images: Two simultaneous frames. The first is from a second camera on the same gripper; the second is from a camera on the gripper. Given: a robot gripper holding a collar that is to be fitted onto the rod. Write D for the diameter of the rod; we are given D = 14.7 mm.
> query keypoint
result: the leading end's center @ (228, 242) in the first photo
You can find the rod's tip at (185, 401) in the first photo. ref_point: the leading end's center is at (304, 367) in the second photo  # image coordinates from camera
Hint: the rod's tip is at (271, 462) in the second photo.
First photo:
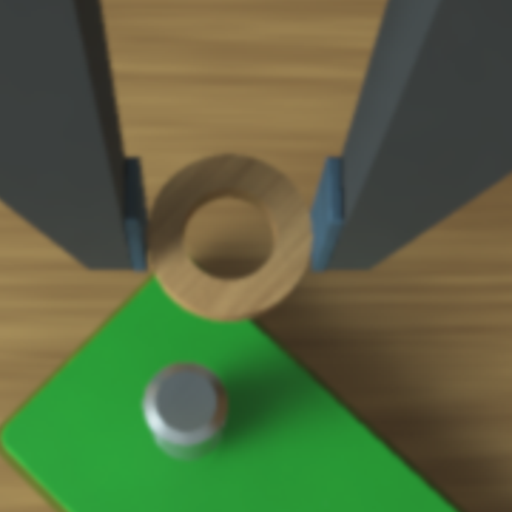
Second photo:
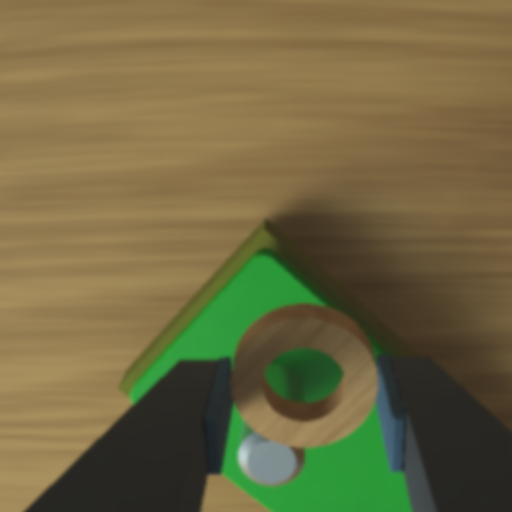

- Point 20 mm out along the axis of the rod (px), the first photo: (183, 385)
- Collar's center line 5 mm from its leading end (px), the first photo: (229, 236)
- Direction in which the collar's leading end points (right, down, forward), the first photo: [0.01, 0.21, 0.98]
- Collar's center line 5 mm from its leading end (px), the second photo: (304, 380)
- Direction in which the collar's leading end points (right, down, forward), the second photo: [0.02, -0.44, 0.90]
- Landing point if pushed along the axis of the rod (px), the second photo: (304, 350)
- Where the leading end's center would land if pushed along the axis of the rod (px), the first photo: (227, 256)
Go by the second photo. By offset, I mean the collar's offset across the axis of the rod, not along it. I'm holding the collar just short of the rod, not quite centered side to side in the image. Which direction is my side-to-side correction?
Leftward.
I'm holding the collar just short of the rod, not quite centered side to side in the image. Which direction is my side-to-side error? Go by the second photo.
Rightward.
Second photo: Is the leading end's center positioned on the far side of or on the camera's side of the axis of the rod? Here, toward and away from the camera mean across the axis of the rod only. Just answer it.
Camera's side
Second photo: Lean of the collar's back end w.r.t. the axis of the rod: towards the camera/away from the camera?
Away
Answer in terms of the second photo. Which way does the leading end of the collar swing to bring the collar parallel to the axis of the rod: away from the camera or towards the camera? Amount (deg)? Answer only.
4° away
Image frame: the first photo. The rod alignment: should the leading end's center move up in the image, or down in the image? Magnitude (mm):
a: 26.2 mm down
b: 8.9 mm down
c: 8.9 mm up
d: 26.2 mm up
a
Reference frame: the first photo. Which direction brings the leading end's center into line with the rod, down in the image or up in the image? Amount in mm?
26.2 mm down
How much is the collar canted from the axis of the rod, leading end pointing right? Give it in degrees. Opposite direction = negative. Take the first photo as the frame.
0
